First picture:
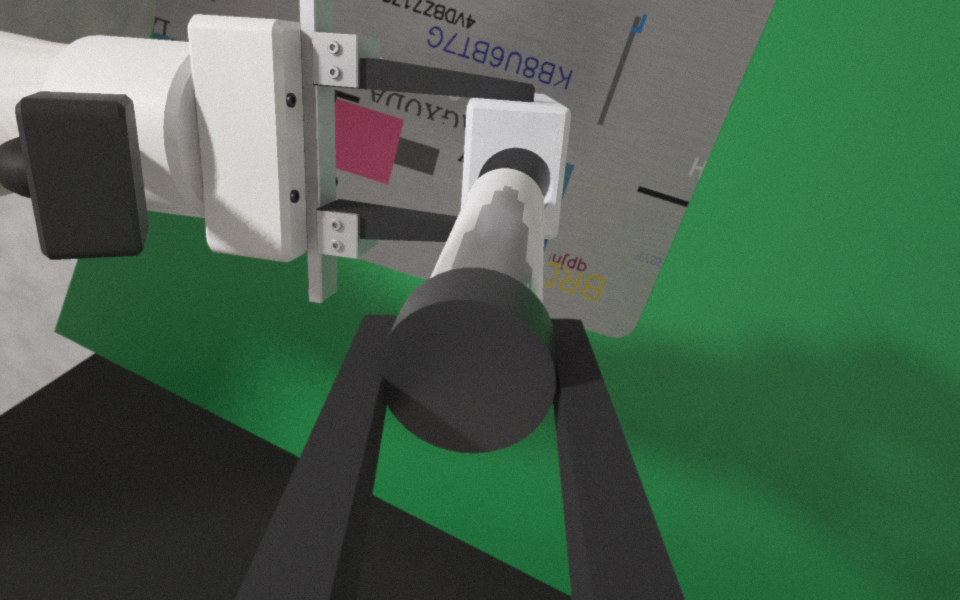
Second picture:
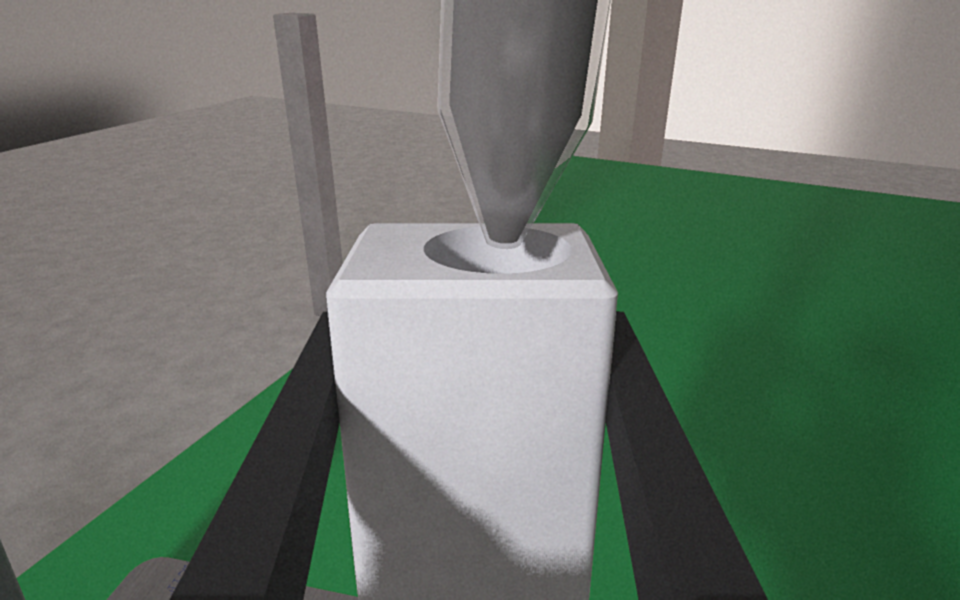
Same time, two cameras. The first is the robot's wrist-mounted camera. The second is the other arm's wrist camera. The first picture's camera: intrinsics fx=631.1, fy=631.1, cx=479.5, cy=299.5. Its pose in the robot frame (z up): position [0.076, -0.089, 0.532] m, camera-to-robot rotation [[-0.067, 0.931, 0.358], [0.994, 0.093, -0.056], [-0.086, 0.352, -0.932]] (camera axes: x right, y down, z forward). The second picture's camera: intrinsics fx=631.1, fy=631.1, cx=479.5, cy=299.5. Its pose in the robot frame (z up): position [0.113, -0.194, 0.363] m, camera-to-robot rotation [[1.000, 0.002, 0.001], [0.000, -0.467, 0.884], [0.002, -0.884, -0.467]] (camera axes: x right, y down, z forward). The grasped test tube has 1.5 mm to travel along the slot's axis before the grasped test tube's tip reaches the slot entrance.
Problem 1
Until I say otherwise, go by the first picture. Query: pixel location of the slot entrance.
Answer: (515, 186)
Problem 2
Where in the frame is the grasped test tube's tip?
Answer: (509, 189)
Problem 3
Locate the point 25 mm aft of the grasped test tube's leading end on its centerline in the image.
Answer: (504, 210)
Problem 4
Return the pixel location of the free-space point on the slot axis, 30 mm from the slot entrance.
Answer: (519, 205)
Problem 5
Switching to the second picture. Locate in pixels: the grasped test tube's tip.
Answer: (503, 242)
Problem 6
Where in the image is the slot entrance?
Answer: (497, 247)
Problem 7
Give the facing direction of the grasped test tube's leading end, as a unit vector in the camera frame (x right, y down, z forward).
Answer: [-0.07, 0.88, 0.47]
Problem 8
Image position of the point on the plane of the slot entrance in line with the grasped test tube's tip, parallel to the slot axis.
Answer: (503, 250)
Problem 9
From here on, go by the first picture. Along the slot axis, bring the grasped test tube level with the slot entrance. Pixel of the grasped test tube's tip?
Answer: (509, 188)
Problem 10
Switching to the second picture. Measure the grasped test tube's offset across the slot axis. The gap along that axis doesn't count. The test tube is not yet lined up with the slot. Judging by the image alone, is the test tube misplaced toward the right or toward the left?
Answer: Toward the right
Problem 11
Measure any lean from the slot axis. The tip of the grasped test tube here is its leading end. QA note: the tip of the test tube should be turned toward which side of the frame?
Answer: Right
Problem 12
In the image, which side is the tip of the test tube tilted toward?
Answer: Left
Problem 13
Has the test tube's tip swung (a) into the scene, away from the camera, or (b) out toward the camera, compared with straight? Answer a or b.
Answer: a
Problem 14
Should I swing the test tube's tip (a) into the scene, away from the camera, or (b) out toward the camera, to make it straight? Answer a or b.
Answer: b
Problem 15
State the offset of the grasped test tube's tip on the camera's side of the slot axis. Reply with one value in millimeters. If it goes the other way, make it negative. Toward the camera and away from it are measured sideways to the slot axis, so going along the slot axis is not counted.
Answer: 1.9
